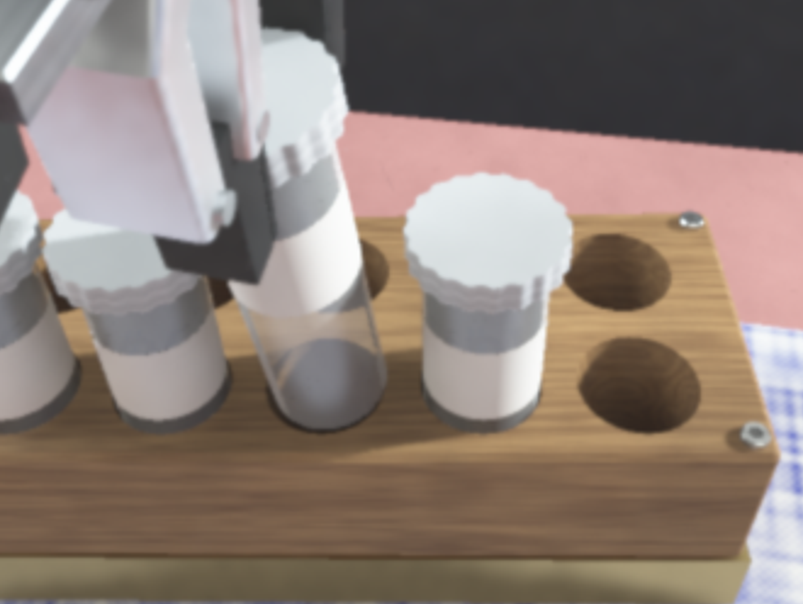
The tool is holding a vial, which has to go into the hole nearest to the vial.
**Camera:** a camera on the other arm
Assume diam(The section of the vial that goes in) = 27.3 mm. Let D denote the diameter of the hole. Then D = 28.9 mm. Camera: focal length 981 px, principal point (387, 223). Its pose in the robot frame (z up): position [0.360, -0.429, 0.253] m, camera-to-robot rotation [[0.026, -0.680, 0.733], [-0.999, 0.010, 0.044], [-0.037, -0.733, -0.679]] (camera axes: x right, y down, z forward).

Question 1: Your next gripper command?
Tilt the vial's tail end 6° right and 6° farther from the camera, pivoting on its bottom. Shift the vial 1.3 mm left. Then push it straight in.

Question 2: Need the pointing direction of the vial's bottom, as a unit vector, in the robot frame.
[0.11, -0.08, -0.99]

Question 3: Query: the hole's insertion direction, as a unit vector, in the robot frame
[0.00, 0.00, -1.00]

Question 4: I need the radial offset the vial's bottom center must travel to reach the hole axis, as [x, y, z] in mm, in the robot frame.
[0.3, 1.4, 0.0]

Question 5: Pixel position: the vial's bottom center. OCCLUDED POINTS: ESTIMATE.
(330, 380)

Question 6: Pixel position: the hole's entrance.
(325, 384)

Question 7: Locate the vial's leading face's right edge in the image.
(381, 370)

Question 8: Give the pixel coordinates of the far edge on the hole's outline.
(320, 338)

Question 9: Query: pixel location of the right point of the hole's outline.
(385, 375)

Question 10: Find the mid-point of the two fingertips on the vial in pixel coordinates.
(262, 155)

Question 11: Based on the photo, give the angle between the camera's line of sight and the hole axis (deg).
38°

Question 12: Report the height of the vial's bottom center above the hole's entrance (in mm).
1.9 mm

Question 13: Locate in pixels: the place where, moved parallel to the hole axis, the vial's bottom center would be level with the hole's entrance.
(331, 385)

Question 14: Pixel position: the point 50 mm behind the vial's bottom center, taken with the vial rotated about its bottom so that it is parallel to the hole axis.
(312, 226)

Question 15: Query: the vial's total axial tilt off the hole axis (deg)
8°
